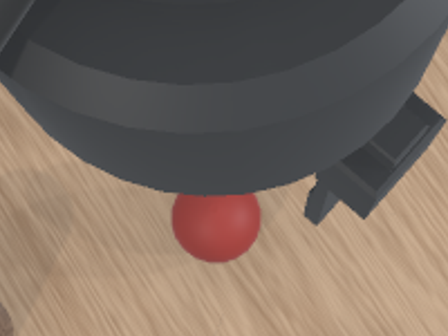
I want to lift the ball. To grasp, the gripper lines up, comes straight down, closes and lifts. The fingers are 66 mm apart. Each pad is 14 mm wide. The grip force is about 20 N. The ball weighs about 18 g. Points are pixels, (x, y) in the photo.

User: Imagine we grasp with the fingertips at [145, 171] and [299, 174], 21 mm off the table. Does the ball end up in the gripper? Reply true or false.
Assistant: false
